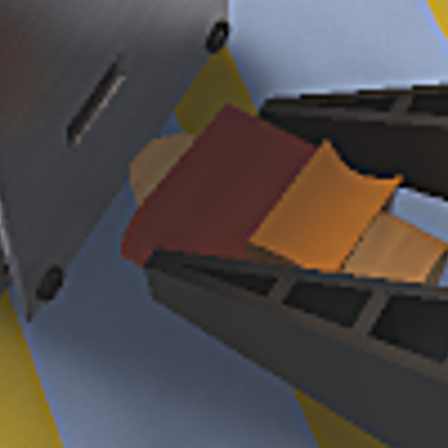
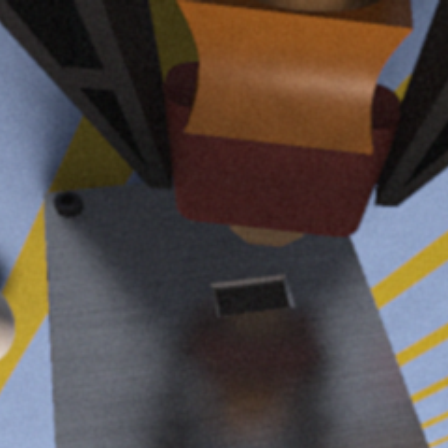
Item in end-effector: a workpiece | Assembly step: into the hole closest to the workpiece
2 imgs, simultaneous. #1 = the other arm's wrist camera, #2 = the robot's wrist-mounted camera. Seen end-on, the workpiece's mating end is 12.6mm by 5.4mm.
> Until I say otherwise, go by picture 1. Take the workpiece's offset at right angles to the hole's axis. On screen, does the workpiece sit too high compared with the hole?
No

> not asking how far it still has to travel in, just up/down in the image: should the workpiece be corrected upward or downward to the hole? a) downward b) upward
b

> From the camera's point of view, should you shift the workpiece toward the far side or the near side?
The near side
